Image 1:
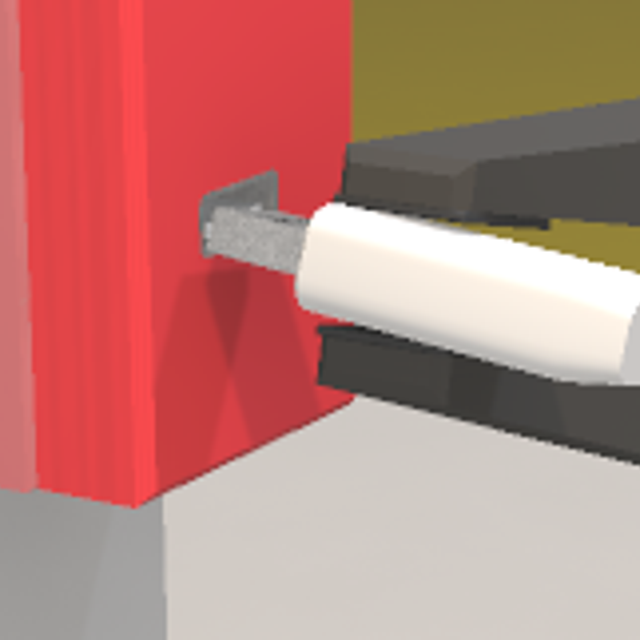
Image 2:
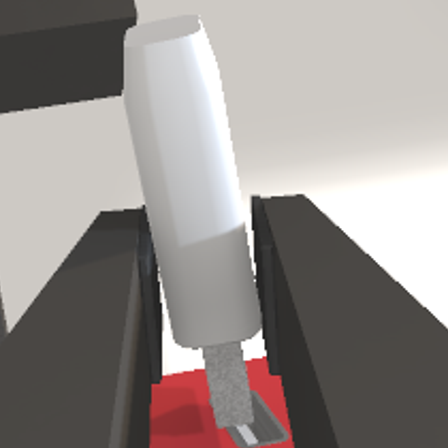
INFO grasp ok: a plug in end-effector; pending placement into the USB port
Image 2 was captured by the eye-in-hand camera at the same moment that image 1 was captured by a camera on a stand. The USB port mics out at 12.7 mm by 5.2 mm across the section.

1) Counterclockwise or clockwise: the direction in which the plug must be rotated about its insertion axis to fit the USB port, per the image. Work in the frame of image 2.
counterclockwise
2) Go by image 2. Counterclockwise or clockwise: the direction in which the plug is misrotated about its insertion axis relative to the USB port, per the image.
clockwise
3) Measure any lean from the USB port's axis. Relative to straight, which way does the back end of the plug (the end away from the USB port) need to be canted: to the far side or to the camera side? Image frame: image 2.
Far side
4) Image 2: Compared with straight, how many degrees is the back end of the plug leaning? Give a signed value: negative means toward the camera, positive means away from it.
-2°
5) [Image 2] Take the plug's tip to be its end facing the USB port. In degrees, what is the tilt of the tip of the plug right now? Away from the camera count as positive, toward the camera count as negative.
+2°
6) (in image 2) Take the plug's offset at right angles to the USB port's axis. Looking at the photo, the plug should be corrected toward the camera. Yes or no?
Yes
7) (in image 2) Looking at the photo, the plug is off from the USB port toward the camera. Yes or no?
No
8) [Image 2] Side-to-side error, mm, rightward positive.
-1.6 mm
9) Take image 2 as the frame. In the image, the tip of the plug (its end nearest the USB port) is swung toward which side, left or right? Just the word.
right
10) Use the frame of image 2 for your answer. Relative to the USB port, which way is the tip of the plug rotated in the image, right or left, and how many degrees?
Right, 6 degrees
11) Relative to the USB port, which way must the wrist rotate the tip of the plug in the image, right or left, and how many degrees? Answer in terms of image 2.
Left, 6 degrees
